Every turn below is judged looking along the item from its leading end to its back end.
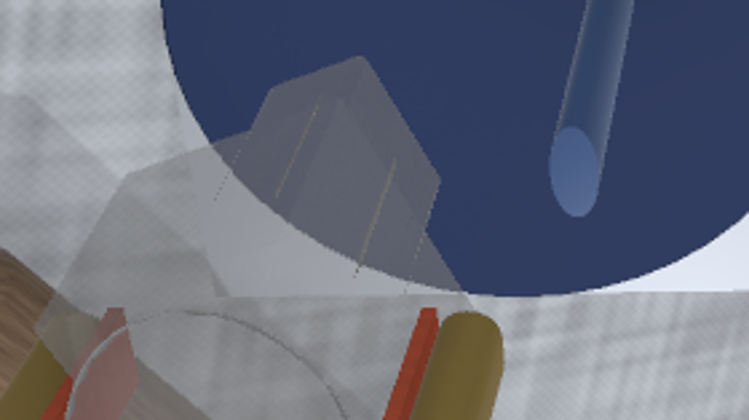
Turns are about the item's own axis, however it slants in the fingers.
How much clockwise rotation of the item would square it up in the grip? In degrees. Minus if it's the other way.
-21

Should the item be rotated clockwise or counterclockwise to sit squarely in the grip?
Counterclockwise
